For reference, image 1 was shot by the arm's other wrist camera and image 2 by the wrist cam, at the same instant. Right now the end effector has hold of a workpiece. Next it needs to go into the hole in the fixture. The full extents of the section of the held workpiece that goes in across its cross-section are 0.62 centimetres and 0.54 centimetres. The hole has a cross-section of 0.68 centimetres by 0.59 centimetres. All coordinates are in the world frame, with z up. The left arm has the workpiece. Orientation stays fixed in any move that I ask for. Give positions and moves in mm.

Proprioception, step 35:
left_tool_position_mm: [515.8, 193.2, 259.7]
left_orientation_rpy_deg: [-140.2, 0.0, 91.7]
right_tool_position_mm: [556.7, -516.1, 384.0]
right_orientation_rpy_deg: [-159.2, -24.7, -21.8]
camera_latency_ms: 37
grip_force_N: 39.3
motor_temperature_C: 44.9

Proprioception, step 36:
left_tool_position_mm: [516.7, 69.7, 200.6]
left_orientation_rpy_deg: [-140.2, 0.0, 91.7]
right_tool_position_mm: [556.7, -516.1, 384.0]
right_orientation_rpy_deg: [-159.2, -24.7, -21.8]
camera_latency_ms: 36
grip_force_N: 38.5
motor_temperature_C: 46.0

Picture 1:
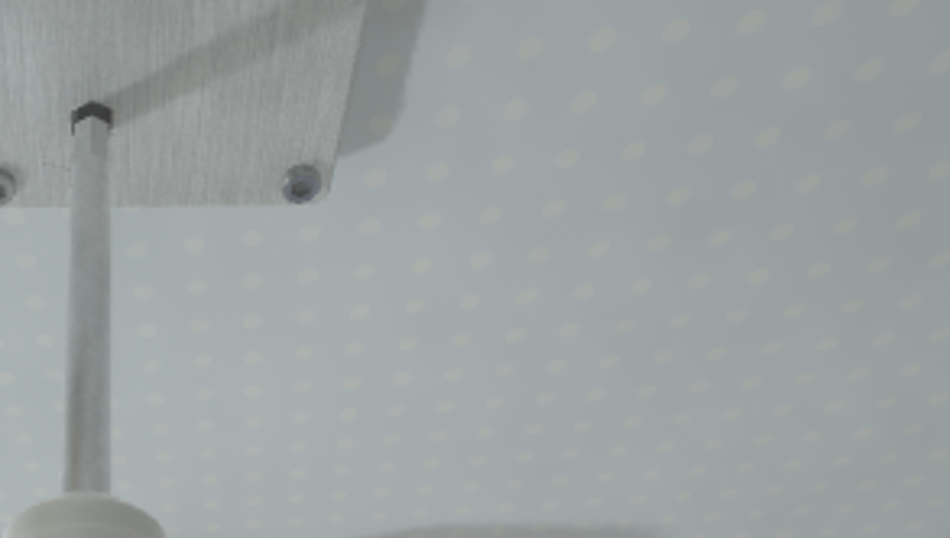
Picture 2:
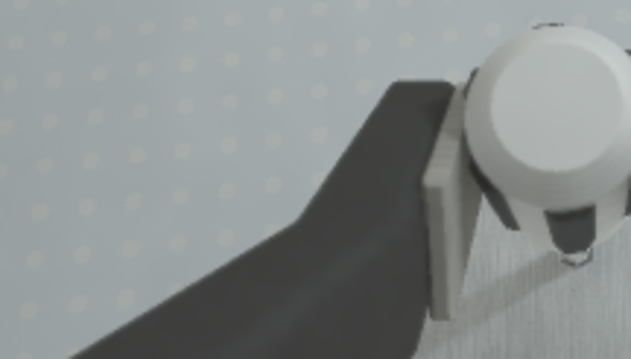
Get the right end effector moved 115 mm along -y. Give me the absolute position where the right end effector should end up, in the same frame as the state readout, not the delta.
[556.7, -631.1, 384.0]
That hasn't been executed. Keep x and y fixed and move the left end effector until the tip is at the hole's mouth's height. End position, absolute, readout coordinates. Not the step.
[516.7, 69.7, 198.4]
